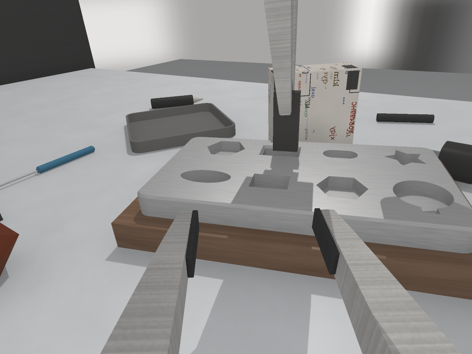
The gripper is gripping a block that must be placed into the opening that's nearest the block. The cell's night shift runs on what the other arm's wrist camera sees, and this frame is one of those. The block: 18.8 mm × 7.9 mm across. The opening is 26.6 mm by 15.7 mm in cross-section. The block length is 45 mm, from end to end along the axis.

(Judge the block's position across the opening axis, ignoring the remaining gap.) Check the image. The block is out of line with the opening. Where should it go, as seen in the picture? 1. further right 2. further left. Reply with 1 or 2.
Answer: 2
